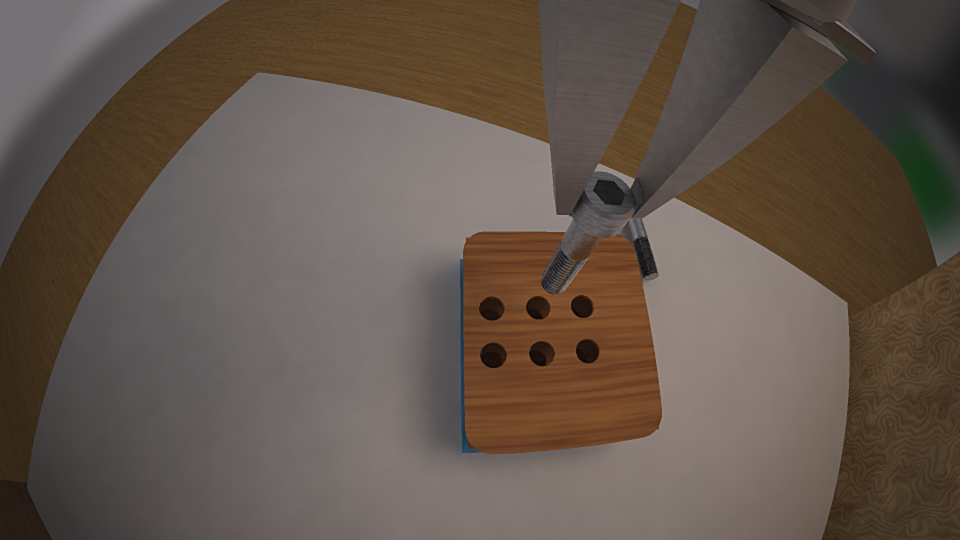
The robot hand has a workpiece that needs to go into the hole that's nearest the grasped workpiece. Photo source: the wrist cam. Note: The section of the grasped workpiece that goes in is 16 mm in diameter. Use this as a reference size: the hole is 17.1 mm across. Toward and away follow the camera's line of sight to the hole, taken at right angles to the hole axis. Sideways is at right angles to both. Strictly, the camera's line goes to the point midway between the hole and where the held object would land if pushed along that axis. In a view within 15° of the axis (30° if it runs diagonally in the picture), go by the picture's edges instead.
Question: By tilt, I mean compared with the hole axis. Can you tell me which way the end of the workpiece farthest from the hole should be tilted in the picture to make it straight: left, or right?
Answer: Left

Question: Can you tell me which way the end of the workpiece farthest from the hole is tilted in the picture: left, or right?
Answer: Right

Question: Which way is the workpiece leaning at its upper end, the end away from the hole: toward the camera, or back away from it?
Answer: Back away from it
